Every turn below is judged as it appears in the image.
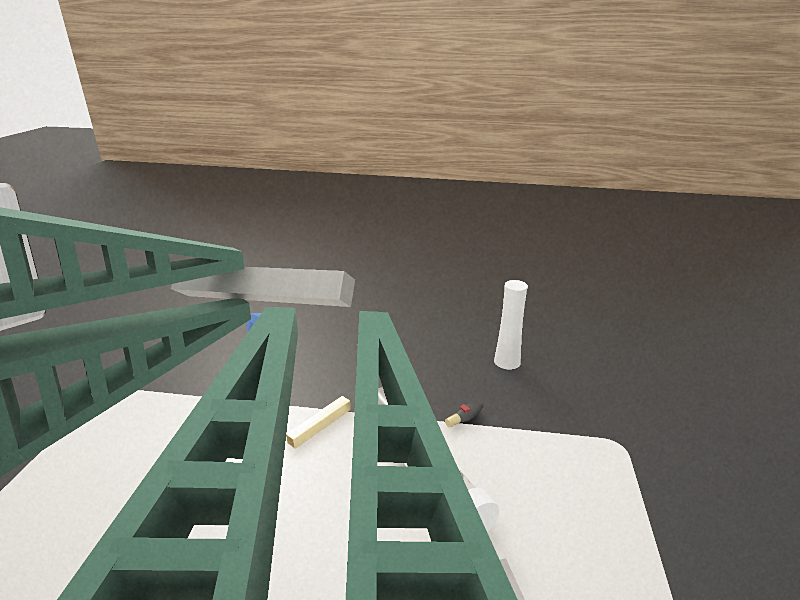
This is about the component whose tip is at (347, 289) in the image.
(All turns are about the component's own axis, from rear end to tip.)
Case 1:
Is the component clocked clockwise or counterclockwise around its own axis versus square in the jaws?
Clockwise
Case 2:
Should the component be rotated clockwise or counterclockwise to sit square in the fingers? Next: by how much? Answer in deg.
Counterclockwise, 32°
